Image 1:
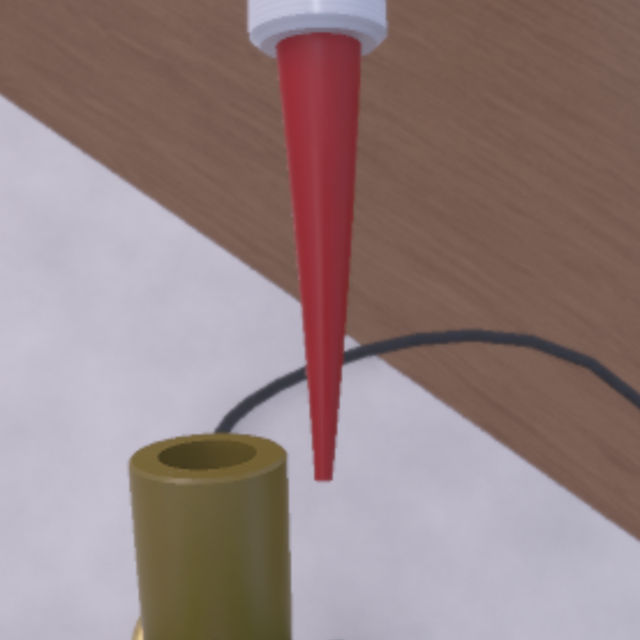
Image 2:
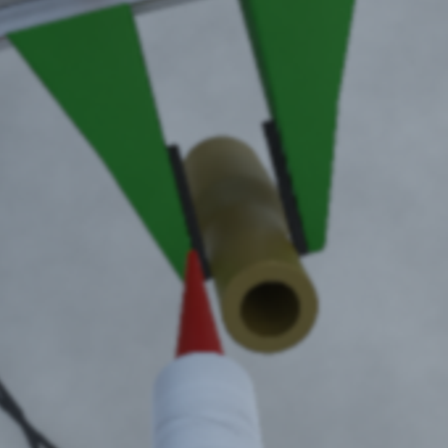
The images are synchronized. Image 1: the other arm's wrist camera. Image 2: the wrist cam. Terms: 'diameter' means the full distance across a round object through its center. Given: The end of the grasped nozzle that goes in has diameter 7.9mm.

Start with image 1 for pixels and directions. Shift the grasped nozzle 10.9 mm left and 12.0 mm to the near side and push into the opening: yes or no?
No. That move goes the wrong way. Swing the grasped nozzle's back end 3° left and 9° to the near side, pivoting on its tip. Shift the grasped nozzle 10.9 mm left and 12.0 mm to the far side. Then guide it straight in.
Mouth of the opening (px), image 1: x=207, y=454
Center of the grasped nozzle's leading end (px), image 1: x=323, y=480
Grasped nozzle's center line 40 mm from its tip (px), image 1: x=318, y=36
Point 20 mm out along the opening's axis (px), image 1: x=195, y=258
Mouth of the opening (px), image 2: x=270, y=309
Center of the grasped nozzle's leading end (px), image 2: x=191, y=254
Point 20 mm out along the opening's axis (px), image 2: x=287, y=354
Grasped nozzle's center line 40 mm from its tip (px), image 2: x=202, y=395
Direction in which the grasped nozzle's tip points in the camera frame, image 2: [-0.03, -0.28, 0.96]
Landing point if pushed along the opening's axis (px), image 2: x=191, y=253
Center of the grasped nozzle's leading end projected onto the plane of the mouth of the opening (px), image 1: x=323, y=488
